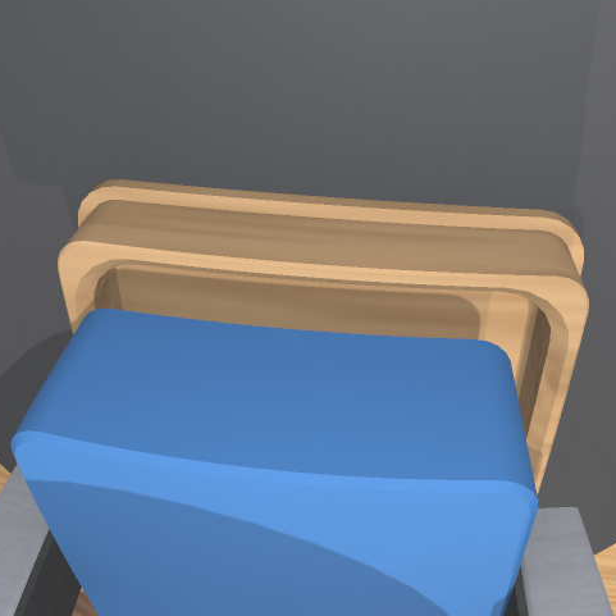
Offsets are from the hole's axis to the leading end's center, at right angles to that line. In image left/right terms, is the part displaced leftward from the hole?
Yes

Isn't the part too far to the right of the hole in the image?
No

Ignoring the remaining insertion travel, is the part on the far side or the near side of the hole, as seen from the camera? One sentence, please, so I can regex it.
It is on the far side.

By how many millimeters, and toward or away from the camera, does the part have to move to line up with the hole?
1 mm toward the camera.

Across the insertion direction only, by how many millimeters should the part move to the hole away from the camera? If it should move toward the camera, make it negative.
-1 mm
